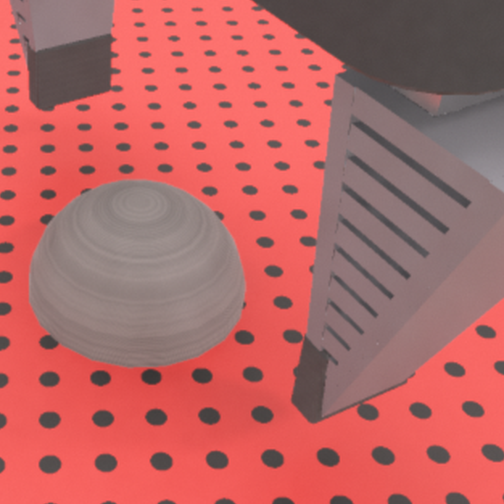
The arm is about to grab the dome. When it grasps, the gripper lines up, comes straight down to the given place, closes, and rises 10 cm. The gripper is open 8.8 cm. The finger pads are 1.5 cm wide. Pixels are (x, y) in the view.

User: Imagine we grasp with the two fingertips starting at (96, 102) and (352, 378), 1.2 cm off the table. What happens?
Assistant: It slips out of the fingers as they lift.
